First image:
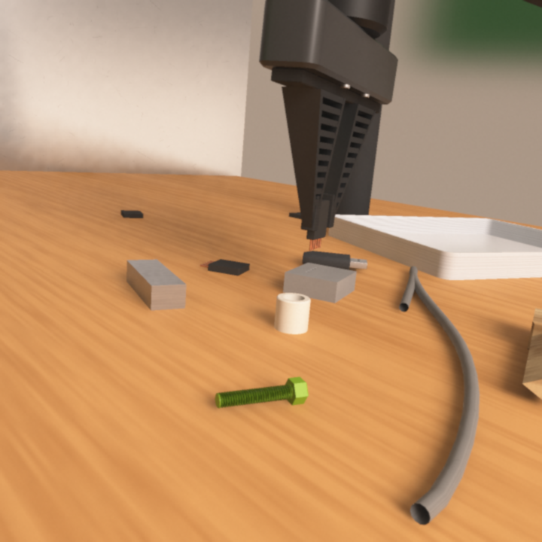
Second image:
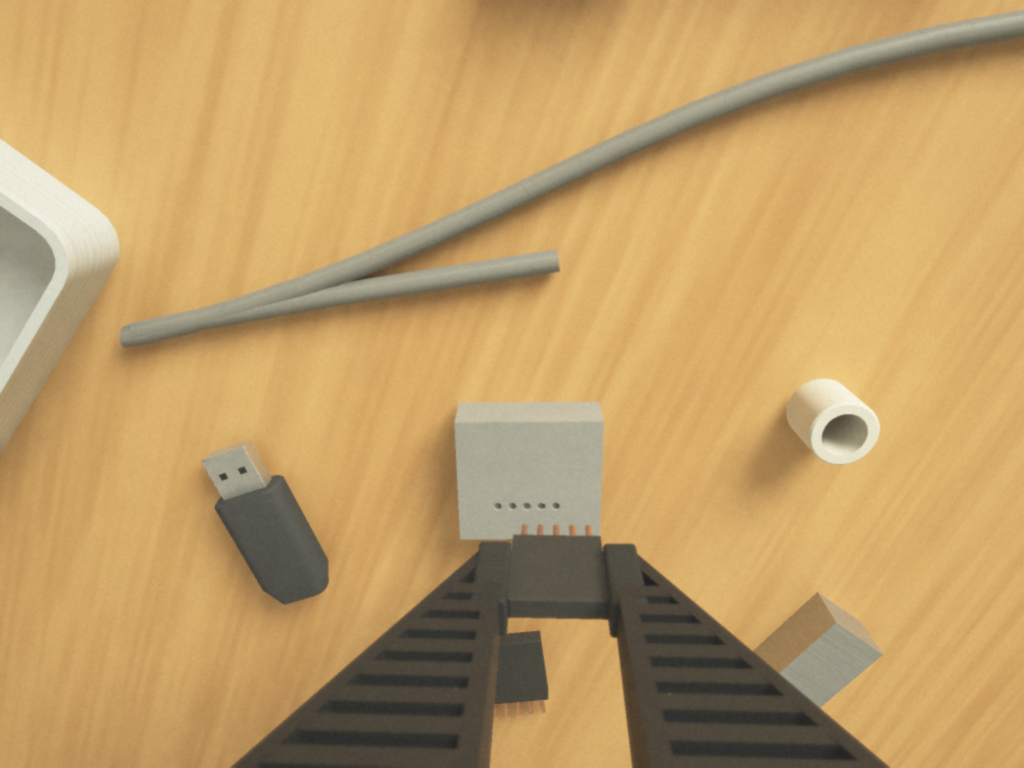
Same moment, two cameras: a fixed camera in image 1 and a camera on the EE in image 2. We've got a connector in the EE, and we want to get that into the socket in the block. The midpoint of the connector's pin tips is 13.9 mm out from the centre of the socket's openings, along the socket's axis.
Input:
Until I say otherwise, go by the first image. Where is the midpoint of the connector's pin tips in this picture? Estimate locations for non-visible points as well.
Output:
(314, 249)

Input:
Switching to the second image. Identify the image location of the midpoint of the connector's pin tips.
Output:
(556, 527)

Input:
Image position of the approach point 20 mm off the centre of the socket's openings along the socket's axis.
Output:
(526, 555)

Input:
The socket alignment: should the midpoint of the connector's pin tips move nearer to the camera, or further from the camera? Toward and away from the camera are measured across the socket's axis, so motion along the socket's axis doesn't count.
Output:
further

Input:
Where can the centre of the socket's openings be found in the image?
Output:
(526, 506)

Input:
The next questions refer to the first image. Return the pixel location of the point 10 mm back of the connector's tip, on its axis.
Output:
(316, 231)

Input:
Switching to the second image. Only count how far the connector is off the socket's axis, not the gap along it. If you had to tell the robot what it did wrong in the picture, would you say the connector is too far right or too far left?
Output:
I'd say it's too far right.

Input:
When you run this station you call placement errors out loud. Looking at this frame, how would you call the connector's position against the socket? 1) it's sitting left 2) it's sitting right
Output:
2

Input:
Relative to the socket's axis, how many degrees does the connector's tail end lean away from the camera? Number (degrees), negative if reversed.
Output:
0

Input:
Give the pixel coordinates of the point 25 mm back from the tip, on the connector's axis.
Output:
(557, 600)

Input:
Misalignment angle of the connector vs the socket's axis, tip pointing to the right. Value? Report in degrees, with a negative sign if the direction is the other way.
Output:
2

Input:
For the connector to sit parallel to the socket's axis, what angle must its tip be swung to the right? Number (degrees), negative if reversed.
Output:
-2

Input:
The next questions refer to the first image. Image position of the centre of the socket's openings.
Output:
(311, 269)

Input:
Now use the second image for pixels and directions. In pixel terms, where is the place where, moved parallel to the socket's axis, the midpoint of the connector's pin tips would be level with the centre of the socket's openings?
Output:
(553, 495)

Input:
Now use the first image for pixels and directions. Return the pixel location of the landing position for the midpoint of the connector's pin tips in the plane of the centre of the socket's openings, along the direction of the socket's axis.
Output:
(312, 272)
